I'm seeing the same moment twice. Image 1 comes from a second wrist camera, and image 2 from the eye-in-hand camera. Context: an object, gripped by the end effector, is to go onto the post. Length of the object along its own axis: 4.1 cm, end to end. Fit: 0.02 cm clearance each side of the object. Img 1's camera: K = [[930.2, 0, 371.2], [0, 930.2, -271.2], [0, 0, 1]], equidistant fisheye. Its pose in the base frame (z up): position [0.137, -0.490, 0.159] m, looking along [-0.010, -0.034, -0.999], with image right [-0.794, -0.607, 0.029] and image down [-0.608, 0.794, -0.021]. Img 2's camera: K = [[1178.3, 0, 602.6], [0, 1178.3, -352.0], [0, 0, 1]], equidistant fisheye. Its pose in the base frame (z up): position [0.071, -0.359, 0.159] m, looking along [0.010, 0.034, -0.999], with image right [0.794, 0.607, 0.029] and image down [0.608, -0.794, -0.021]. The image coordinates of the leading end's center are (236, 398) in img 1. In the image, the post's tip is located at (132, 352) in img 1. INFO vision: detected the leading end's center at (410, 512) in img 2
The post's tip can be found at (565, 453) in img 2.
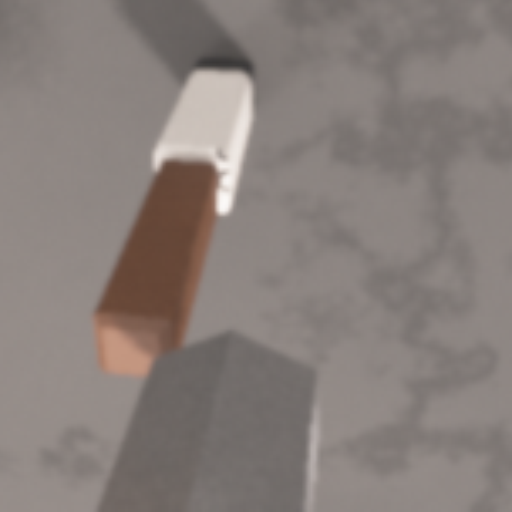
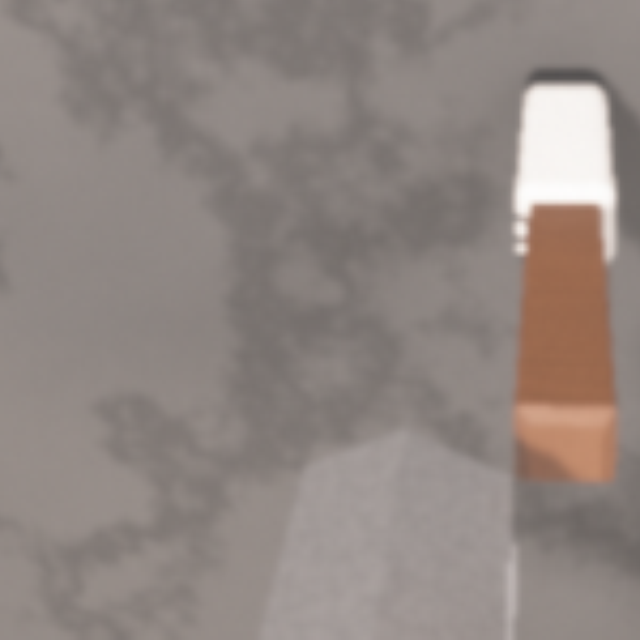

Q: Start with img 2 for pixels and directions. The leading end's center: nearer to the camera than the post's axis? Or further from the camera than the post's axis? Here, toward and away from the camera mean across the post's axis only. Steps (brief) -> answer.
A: Img 2: leading end at (410, 512), post at (565, 453)
Img 1: leading end at (236, 398), post at (132, 352)
Let g be the gap along the axis, d the offset away from img 2's camera, and s the offset to the right in img 2
s ≈ -13.2 mm
In img 2 it looks 6.1 mm out along the axis: 0.61 g + 0.79 d + 0.07 s = 6.1
In img 1 it looks 1.3 mm out along the axis: 0.63 g - 0.75 d + 0.18 s = 1.3
Solving: g = 8.6 mm, d = 2.3 mm
Answer: further

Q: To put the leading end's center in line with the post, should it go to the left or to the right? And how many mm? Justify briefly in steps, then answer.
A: Leading end at (410, 512), post at (565, 453)
Gap along the axis ≈ 8.6 mm
Pushed straight on, it lands at (420, 456)
Its miss has a component of 143.5 px to the left
Scale that way ≈ 10.83 px/mm
Offset = 143.5 / 10.83 = 13.3 mm
Answer: 13.3 mm right
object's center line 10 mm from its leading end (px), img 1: (224, 455)
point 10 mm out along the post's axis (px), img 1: (114, 402)
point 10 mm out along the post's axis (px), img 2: (565, 519)
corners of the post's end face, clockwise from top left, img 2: (522, 420), (608, 421), (606, 483), (522, 482)
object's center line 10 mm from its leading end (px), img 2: (401, 586)
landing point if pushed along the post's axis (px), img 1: (243, 354)

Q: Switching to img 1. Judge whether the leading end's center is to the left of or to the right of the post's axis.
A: right
